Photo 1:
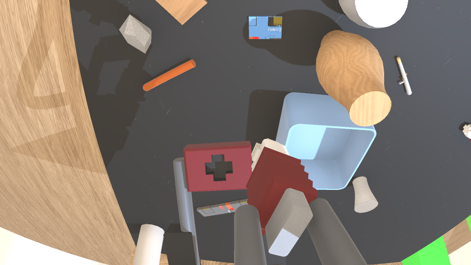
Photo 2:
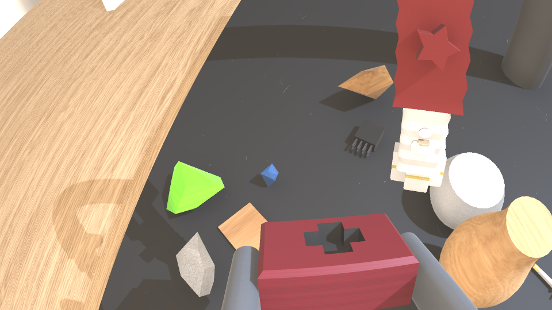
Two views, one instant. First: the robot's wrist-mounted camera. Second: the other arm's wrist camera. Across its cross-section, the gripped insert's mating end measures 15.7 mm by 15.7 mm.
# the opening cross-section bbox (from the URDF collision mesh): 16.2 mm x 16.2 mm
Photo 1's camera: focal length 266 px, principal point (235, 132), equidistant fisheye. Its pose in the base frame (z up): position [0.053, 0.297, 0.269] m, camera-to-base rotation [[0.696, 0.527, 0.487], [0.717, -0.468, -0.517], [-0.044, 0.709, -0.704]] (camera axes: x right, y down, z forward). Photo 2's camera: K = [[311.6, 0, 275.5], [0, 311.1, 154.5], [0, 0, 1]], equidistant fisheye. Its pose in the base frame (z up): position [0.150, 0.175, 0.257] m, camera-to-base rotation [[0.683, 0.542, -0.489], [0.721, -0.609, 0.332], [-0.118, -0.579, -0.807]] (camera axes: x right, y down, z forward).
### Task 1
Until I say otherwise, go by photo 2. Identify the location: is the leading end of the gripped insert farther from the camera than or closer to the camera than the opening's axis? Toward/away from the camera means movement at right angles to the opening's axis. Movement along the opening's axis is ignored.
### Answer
farther

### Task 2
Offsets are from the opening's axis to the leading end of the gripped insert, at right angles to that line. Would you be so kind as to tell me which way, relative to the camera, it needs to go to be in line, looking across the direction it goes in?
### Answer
Toward the camera

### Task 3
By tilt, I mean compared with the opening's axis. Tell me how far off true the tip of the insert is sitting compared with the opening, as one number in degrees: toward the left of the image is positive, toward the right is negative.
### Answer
3°

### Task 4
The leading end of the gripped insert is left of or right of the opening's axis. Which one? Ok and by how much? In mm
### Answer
right, 22.6 mm

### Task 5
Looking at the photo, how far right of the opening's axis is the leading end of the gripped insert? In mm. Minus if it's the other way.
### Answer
22.6

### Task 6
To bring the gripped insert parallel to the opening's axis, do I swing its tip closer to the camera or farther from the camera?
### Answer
closer

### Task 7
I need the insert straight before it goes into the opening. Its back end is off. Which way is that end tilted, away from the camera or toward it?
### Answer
Toward the camera.

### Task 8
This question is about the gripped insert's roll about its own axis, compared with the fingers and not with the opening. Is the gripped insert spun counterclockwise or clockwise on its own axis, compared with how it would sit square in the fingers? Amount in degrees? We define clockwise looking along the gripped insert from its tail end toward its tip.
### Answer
clockwise, 25 deg

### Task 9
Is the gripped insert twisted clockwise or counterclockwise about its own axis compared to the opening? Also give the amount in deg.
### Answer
clockwise, 25 deg

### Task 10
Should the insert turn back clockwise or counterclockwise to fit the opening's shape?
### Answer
counterclockwise
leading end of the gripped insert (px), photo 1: (267, 152)
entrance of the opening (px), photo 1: (218, 168)
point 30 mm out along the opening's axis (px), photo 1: (214, 184)
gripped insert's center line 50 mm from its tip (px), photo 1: (281, 203)
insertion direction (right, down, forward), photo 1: [0.01, -0.13, 0.99]
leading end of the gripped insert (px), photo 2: (415, 178)
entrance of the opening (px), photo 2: (333, 236)
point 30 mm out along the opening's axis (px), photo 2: (334, 129)
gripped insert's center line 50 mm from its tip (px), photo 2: (432, 7)
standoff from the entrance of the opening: 11.5 mm
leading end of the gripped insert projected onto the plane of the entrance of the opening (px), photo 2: (411, 211)
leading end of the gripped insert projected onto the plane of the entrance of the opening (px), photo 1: (264, 148)

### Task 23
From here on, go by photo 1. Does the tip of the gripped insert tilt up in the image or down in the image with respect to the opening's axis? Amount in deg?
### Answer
up, 10 deg

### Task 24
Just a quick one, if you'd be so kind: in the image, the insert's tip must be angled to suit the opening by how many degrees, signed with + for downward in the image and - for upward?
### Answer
+10°
